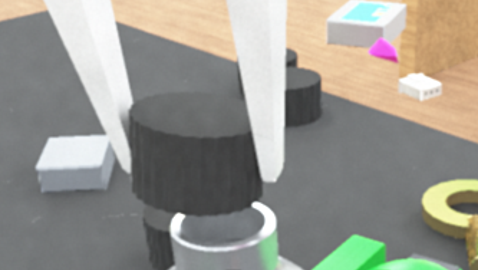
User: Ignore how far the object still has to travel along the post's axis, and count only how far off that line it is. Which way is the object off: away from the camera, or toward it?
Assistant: away

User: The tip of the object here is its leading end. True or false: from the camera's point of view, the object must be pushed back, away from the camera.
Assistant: False

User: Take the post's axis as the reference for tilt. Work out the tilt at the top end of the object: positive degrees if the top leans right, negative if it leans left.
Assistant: +6.8°

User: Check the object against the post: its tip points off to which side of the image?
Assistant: Left

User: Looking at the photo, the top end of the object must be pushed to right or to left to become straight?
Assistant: left

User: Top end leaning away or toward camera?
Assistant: away

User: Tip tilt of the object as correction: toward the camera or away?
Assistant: As correction, the tip should be tilted 2.3° away from the camera.

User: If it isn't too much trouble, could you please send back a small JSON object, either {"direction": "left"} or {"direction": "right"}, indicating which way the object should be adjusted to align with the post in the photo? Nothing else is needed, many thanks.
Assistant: {"direction": "right"}

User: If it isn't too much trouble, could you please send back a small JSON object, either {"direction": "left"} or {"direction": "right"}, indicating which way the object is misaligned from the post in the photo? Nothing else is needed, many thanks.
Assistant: {"direction": "left"}
